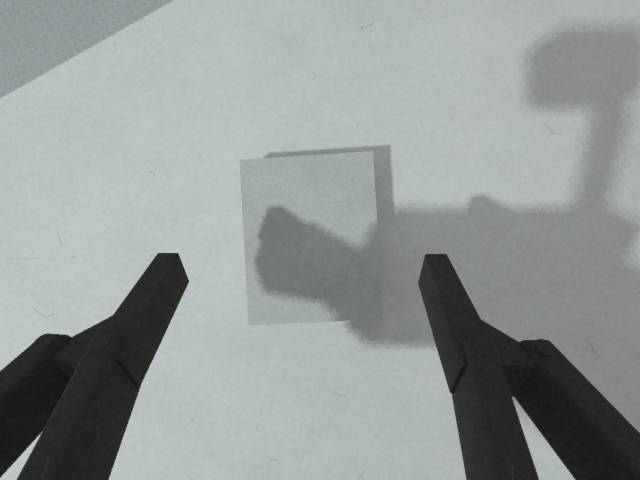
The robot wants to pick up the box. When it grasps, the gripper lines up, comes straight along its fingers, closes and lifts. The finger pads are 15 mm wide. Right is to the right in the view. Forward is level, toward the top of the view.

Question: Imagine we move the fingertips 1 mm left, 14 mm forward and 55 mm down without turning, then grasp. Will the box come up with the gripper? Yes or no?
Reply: Yes

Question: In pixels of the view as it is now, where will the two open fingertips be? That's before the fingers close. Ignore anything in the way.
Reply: [229, 234] and [390, 235]

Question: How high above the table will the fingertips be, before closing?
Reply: 12 mm
